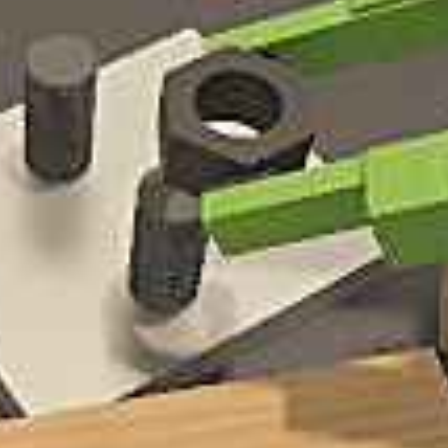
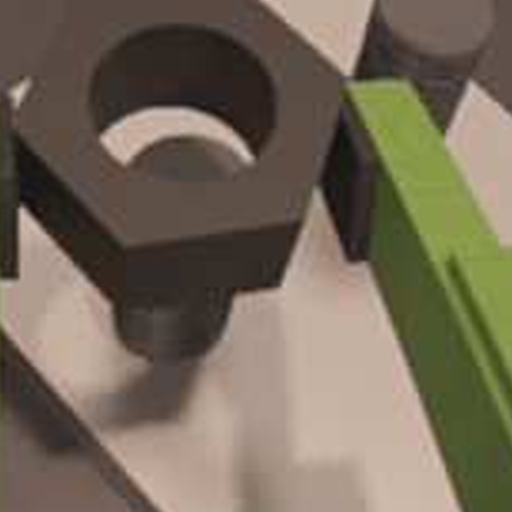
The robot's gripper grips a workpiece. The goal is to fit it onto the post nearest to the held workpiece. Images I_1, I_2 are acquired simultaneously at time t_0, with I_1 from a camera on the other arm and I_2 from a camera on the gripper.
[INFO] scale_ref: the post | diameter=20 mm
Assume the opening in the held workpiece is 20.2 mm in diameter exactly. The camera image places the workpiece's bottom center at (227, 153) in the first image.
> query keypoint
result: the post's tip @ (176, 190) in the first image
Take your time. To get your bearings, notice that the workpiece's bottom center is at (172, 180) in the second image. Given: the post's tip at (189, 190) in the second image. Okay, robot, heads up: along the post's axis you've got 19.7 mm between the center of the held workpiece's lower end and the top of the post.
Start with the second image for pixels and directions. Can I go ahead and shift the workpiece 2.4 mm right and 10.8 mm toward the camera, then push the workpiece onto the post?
No. That move goes the wrong way. Move the workpiece 2.4 mm right and 10.8 mm away from the camera. Then slide it straight on.
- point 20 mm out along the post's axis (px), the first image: (184, 135)
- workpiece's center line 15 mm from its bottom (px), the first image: (237, 108)
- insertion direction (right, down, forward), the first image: [-0.03, 0.56, 0.83]
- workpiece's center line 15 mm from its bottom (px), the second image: (182, 110)
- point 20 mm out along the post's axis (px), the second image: (202, 106)
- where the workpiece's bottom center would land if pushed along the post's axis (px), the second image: (161, 257)
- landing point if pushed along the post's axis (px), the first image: (217, 207)
